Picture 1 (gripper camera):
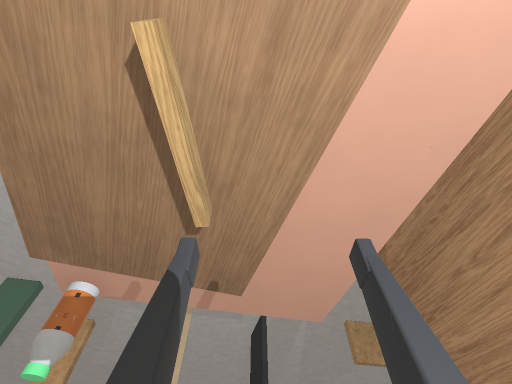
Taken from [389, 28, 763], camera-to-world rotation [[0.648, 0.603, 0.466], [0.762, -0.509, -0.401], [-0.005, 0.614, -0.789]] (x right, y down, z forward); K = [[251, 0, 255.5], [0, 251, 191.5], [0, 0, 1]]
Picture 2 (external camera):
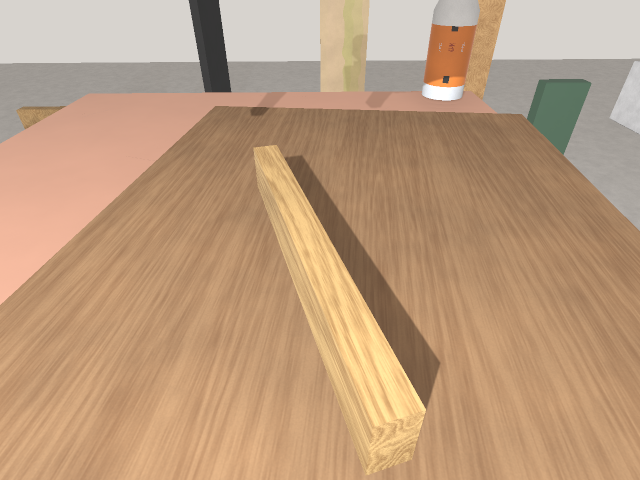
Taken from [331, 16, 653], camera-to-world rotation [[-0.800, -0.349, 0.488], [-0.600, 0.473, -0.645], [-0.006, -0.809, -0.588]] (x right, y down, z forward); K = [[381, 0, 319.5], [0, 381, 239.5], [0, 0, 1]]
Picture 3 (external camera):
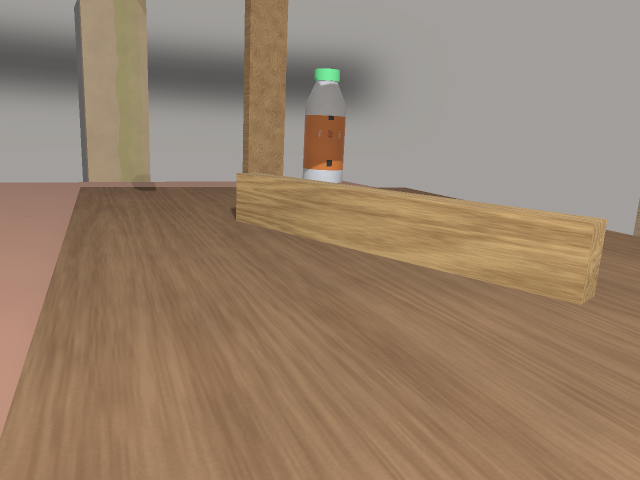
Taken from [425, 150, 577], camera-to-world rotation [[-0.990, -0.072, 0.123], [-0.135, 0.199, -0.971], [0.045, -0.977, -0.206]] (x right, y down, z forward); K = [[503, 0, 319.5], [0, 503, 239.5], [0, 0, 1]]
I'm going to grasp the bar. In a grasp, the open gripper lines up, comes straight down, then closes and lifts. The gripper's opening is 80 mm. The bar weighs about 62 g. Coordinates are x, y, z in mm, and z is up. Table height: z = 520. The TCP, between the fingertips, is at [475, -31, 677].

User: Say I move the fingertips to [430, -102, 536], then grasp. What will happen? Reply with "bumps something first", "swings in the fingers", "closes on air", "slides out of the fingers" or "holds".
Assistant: holds
